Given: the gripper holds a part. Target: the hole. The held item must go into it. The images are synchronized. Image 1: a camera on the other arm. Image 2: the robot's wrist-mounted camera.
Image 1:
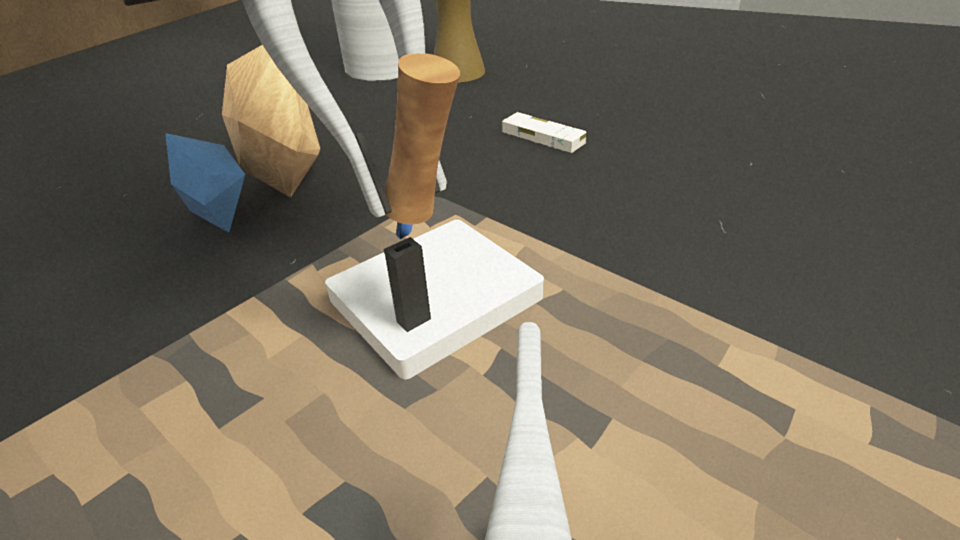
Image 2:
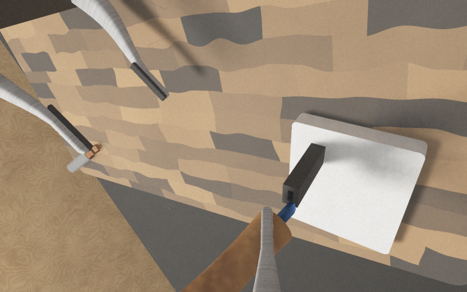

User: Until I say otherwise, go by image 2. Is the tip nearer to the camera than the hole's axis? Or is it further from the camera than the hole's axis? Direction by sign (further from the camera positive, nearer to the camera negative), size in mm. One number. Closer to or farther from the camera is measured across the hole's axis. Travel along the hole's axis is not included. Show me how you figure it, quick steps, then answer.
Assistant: Image 2: tip at (293, 205), hole at (290, 196)
Image 1: tip at (403, 235), hole at (402, 247)
Let g be the gap along the axis, d the offset away from image 2's camera, and s the offset to the right in image 2
s ≈ 3.2 mm
In image 2 it looks 2.3 mm out along the axis: 0.75 g + 0.66 d - 0.01 s = 2.3
In image 1 it looks 0.7 mm across the axis (right is positive): 0.99 d - 0.15 s = 0.7
Solving: g = 2.1 mm, d = 1.2 mm
So: 1.2
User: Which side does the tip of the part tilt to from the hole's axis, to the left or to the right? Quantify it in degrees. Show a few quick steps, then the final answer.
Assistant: Tip at (293, 205)
30 mm back along its center line: (243, 258)
If it were straight, that would be at (259, 262)
The difference has a component of 15.6 px to the left
At about 2.9 px/mm, that's 15.6 / 2.9 = 5.4 mm
Its tail end leans asin(5.4 / 30) = 10° that way, so its tip points to the right
So: 10 degrees right
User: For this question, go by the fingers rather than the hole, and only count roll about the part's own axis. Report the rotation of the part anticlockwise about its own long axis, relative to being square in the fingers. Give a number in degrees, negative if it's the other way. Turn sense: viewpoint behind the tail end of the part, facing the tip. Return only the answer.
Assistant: 9
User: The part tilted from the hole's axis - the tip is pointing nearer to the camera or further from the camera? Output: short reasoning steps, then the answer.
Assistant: If it were straight, the part would be seen about 50° from end-on
It's seen about 62° from end-on
Its tail end leans 62 - 50 = 12° further from the camera, so its tip points nearer to the camera
So: nearer
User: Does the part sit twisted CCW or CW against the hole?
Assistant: It sits twisted 10° CCW.
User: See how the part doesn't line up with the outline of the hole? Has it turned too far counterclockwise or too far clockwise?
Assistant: counterclockwise
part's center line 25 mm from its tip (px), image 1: (413, 173)
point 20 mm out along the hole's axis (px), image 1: (394, 193)
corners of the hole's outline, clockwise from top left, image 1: (393, 249), (408, 242), (412, 245), (397, 252)
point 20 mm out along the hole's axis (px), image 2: (268, 230)
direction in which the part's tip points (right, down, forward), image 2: [0.69, -0.55, 0.47]
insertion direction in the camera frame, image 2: [0.51, -0.53, 0.68]
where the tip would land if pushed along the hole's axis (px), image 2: (295, 202)
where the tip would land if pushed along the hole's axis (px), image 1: (404, 241)
